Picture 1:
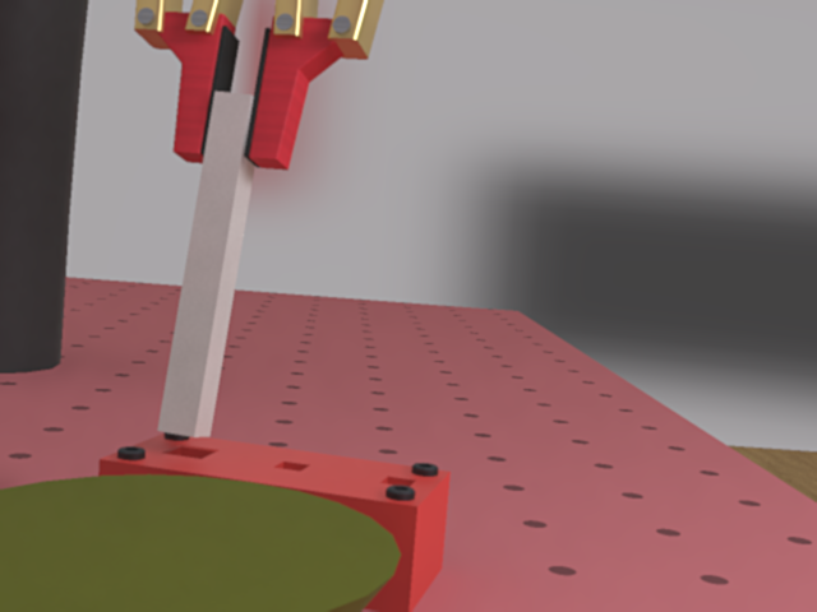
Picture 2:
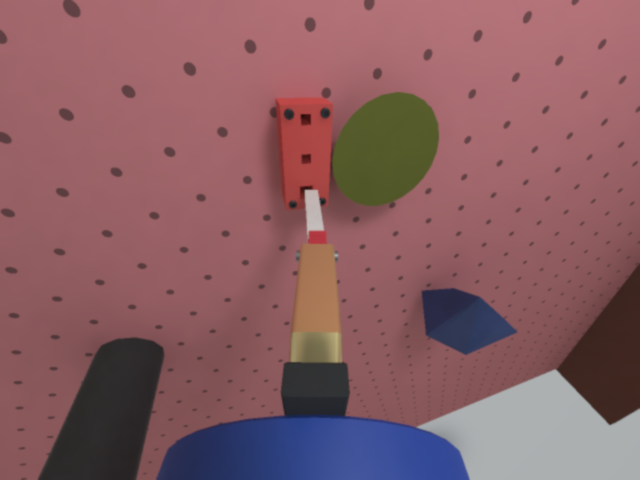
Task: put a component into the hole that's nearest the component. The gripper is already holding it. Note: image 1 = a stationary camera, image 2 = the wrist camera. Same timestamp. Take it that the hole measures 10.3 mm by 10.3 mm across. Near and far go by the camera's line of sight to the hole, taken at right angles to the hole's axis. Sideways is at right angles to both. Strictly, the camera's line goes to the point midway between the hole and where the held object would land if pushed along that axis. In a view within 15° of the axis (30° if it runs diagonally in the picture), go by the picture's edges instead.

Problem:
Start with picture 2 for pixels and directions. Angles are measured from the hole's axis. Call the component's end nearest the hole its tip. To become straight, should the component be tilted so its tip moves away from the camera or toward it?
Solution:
It should be tilted so its tip moves toward the camera.
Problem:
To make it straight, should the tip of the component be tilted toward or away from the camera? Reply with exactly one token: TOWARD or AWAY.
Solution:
TOWARD
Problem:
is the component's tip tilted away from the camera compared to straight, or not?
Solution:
yes
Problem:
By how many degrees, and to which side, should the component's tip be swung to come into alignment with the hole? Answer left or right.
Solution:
9 degrees, left
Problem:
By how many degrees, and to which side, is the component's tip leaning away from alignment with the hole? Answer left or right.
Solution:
9 degrees, right
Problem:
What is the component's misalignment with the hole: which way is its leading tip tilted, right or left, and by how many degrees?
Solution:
Right, 9 degrees
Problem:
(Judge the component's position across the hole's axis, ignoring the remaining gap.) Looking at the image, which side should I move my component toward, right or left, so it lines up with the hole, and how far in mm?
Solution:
Left, 2 mm
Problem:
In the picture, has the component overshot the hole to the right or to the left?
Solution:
It has overshot to the right.
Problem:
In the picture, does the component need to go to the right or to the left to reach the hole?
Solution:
It needs to go to the left.
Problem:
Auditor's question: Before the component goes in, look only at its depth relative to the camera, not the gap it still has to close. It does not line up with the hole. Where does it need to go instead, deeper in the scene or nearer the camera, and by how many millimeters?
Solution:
Nearer the camera, 2 mm
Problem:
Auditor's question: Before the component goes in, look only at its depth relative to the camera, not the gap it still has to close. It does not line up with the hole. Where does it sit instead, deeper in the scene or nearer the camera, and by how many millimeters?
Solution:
Deeper in the scene, 2 mm
